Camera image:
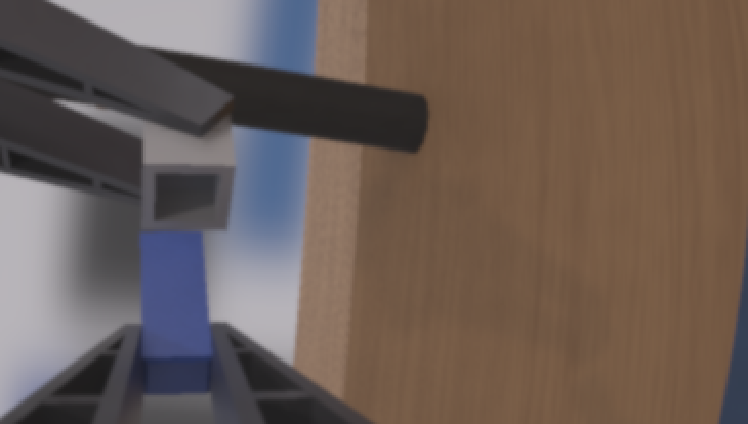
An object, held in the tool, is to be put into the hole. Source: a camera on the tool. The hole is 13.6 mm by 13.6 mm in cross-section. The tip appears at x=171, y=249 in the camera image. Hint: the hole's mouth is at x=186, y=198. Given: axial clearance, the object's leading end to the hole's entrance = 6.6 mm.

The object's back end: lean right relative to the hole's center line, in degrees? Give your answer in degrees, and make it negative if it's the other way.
1
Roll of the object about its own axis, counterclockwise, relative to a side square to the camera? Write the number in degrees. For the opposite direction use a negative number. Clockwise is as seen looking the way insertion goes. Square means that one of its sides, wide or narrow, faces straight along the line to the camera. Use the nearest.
-2
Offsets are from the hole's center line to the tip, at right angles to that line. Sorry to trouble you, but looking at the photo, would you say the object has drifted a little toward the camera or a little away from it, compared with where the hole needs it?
away
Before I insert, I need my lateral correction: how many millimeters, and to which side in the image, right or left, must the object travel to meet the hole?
3.6 mm, right
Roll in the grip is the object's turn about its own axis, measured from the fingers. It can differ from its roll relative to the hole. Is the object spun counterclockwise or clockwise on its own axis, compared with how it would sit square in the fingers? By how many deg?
Clockwise, 1°
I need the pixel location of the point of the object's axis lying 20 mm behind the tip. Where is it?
x=174, y=325
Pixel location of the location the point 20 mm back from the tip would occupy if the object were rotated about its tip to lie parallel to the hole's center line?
x=172, y=324
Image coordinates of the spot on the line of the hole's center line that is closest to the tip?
x=187, y=220
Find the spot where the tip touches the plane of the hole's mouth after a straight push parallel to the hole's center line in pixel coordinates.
x=170, y=227
